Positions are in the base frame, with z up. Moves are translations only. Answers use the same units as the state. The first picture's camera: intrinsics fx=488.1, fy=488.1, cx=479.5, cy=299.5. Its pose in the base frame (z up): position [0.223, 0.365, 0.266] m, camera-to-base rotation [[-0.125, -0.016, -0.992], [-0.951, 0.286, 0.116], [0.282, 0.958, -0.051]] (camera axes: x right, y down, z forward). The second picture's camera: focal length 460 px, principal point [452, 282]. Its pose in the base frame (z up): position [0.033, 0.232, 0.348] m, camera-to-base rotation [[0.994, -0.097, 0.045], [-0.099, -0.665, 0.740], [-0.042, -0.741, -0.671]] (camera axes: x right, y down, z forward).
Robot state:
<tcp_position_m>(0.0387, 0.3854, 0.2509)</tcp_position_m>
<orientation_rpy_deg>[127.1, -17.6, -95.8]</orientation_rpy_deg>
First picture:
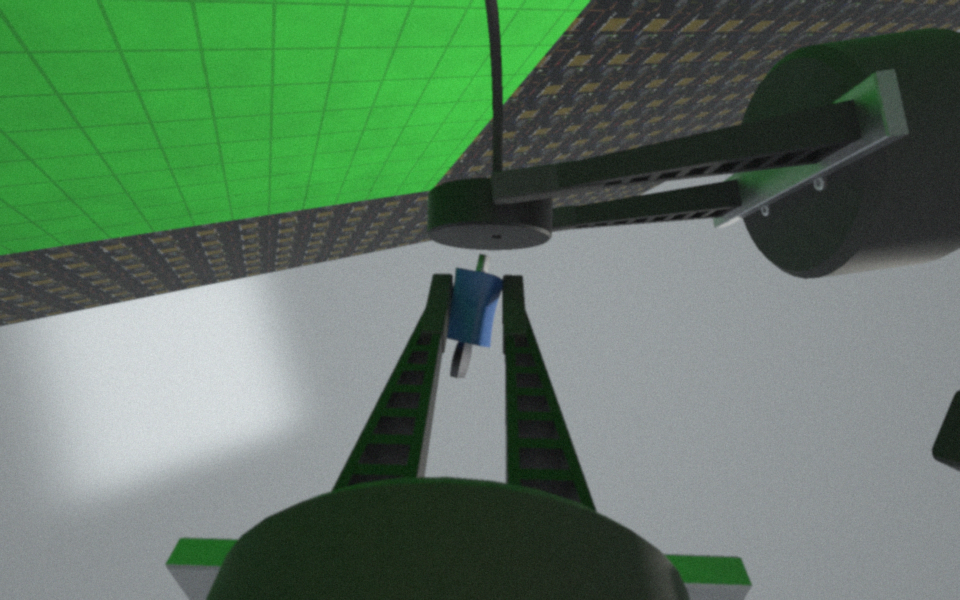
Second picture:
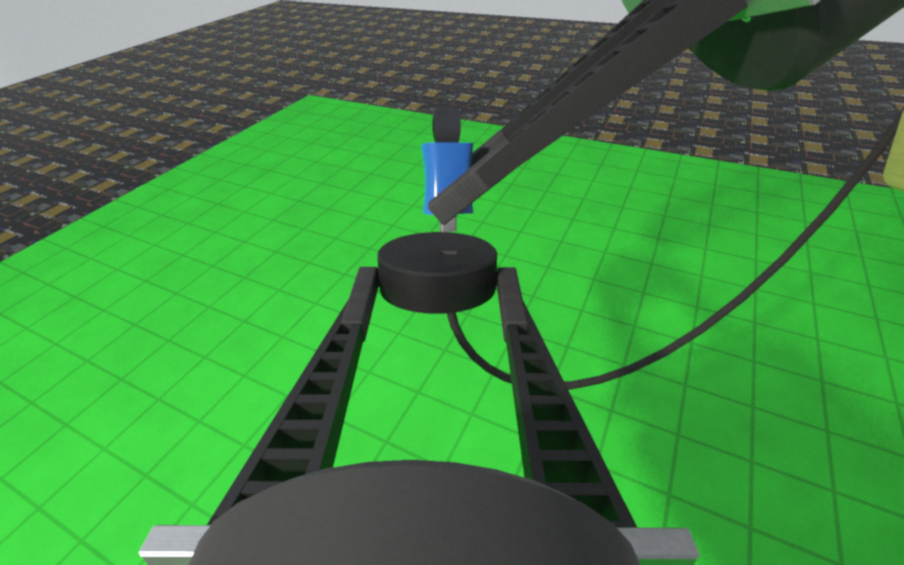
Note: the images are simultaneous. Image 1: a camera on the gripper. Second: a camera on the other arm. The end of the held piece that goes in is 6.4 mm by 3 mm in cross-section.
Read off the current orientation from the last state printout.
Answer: [127.1, -17.6, -95.8]

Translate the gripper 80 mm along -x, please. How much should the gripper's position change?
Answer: (-0.0800, 0.0000, 0.0000)
